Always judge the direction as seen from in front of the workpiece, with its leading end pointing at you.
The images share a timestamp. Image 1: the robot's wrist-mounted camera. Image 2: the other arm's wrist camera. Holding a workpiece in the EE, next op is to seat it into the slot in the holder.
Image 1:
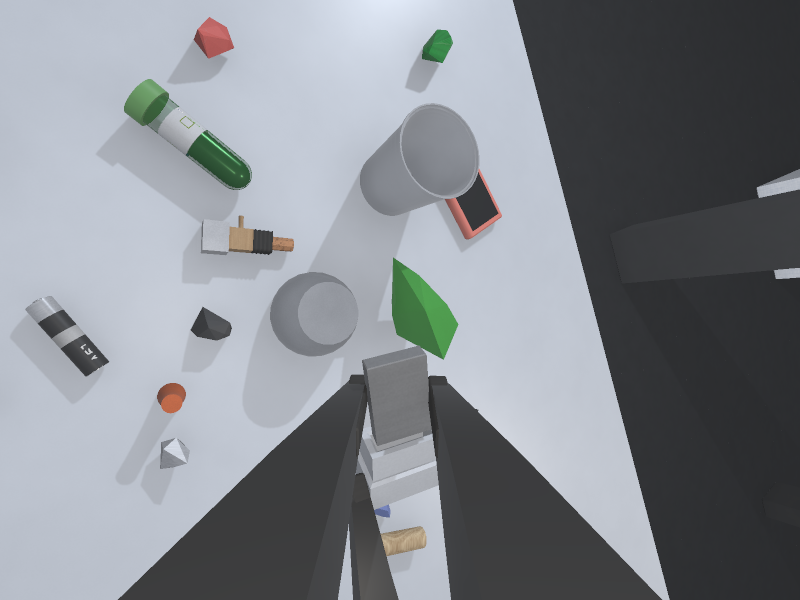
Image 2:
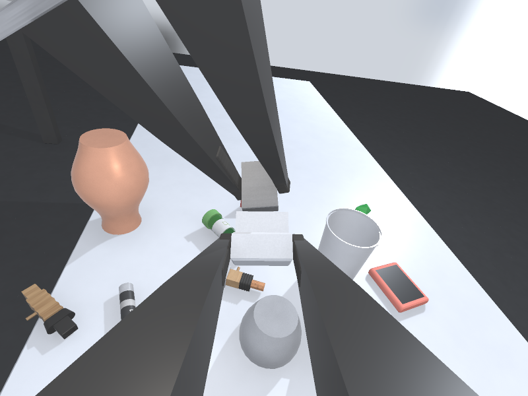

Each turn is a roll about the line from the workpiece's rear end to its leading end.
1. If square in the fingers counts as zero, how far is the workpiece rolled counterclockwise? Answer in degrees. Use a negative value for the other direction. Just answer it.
-20
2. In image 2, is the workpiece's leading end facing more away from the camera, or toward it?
Toward
